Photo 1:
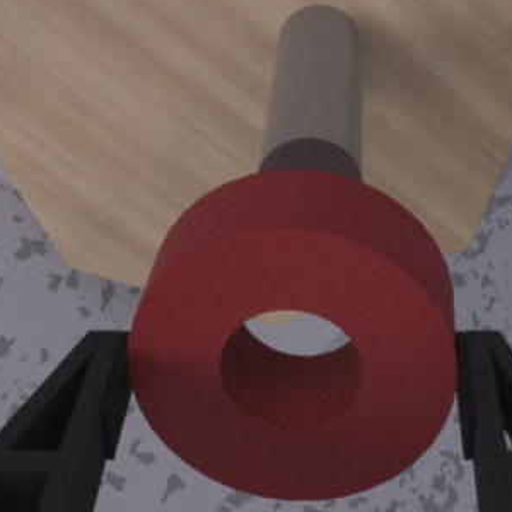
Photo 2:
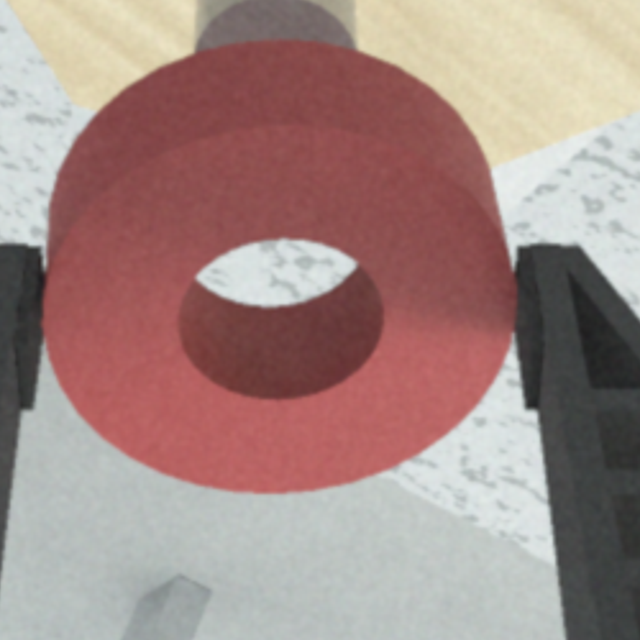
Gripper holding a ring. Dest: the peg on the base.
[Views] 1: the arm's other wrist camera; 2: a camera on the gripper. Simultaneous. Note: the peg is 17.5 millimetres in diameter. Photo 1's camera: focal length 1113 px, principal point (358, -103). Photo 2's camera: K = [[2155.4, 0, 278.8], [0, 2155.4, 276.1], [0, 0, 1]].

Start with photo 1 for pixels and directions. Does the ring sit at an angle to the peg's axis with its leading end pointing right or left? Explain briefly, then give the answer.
Leading end at (302, 300)
10 mm back along its center line: (294, 350)
If it were straight, that would be at (298, 351)
The difference has a component of 4.2 px left
At about 7.67 px/mm, that's 4.2 / 7.67 = 0.5 mm
Its back end leans asin(0.5 / 10) = 3° that way, so its leading end points right
Answer: Right
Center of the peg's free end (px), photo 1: (309, 184)
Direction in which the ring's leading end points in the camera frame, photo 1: [0.05, -0.31, 0.95]
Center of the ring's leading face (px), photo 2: (273, 229)
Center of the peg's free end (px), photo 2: (275, 67)
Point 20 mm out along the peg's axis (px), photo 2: (275, 177)
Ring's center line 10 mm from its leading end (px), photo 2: (278, 296)
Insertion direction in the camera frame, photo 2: [0.00, -0.61, 0.79]
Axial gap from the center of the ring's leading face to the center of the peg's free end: 28.6 mm
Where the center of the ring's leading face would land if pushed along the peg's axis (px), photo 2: (273, 66)
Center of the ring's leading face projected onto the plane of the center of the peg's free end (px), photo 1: (310, 185)
